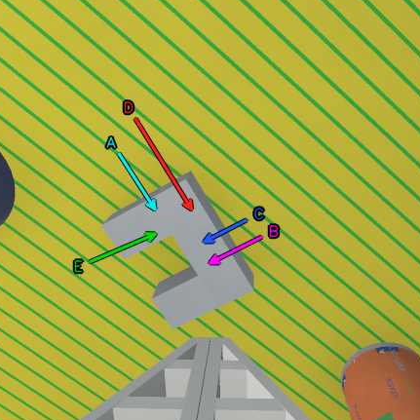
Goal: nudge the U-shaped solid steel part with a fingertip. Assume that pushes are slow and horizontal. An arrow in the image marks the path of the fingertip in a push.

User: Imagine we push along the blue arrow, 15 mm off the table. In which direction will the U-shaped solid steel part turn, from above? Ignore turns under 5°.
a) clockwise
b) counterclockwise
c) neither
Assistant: c
